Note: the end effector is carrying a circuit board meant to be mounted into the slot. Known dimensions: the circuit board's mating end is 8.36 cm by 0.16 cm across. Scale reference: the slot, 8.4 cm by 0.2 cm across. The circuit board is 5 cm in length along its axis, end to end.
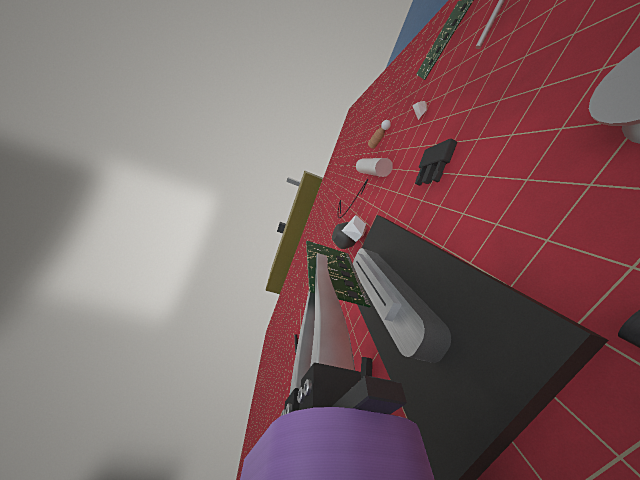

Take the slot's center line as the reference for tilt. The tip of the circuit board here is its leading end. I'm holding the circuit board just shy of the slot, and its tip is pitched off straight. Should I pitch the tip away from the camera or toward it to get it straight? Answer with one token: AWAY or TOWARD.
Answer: TOWARD
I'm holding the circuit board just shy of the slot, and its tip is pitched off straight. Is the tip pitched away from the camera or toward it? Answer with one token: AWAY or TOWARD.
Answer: AWAY
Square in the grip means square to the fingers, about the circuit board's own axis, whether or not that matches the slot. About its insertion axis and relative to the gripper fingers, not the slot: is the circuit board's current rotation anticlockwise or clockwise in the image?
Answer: anticlockwise
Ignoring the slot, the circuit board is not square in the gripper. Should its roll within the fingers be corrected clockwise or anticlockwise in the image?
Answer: Clockwise
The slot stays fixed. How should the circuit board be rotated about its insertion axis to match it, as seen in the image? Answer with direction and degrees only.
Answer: counterclockwise 7 degrees
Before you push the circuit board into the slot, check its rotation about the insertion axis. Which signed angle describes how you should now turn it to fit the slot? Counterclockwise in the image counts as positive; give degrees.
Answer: +7°
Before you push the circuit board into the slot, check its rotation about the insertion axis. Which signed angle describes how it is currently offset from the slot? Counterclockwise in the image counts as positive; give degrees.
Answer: -7°
